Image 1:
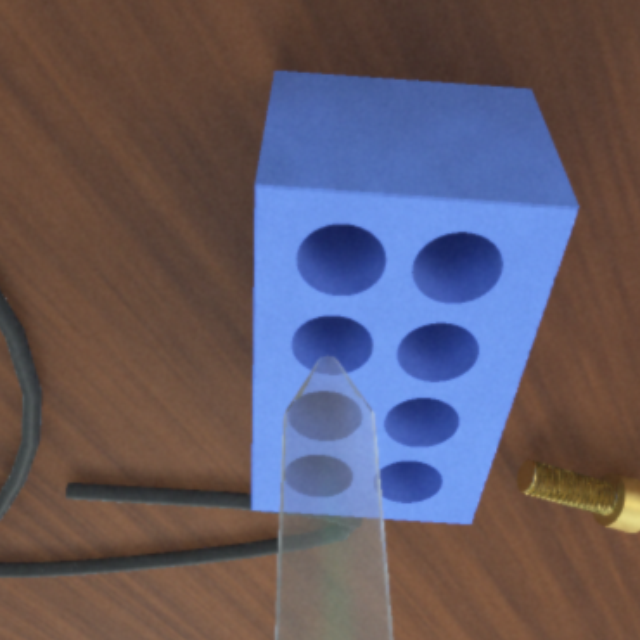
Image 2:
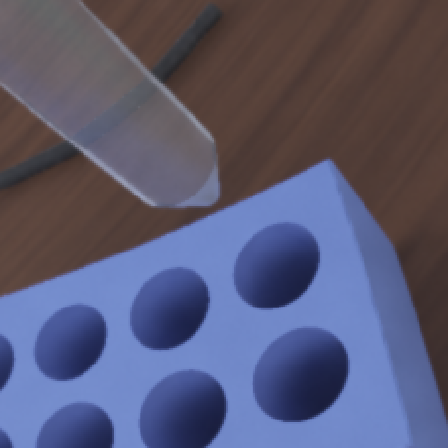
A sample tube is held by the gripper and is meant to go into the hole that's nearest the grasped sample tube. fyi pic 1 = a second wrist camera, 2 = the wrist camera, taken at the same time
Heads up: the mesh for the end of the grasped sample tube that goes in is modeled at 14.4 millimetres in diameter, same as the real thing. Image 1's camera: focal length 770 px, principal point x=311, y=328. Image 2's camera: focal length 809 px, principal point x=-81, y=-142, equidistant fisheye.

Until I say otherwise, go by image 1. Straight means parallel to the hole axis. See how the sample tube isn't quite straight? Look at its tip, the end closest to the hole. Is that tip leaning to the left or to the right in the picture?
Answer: Left
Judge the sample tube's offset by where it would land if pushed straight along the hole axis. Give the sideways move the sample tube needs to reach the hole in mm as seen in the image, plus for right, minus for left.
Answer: +2.1 mm
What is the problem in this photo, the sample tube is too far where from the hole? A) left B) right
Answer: A
